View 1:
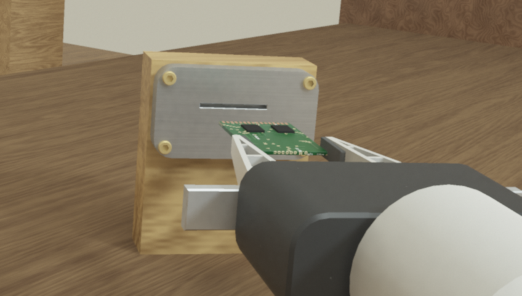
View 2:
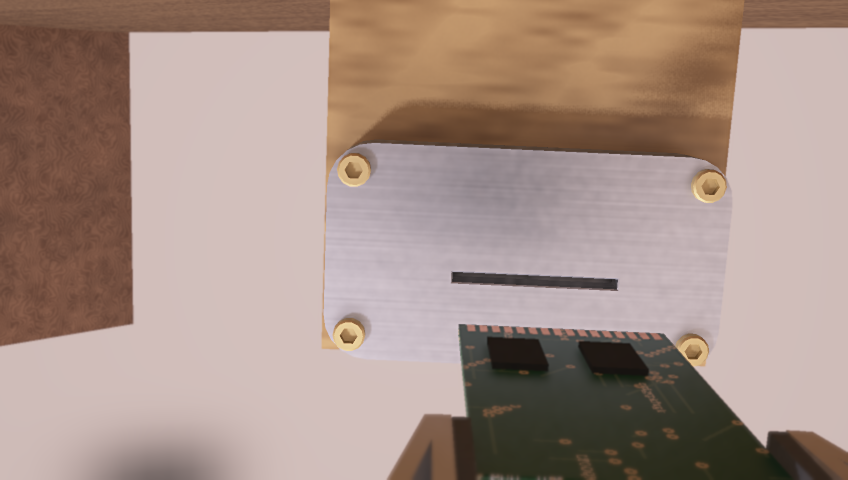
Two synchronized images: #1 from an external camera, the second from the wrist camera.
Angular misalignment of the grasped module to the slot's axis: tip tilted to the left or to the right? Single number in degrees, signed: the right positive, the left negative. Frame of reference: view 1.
0
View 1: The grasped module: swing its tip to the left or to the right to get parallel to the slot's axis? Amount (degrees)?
0°
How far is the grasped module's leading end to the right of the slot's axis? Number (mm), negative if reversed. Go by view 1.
0.2
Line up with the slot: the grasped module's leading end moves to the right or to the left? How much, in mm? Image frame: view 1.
0.2 mm left
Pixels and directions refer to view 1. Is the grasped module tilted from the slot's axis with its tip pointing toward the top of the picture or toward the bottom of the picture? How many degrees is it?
0°
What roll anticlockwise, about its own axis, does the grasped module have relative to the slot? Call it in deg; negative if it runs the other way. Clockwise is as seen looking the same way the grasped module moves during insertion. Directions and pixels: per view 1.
0
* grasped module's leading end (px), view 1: [254, 123]
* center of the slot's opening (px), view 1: [233, 106]
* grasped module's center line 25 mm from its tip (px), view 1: [268, 136]
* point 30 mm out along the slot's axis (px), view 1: [249, 119]
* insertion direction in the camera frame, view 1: [-0.26, -0.24, 0.93]
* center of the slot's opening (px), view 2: [535, 280]
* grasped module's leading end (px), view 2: [560, 333]
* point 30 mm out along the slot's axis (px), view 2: [554, 319]
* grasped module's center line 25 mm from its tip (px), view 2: [586, 385]
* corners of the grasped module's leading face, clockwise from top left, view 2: [458, 323], [663, 333], [662, 342], [457, 332]
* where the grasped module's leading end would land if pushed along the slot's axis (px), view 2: [534, 280]
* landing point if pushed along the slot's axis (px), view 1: [234, 106]
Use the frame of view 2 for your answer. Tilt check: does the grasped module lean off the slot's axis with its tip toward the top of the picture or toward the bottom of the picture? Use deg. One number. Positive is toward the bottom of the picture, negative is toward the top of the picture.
0
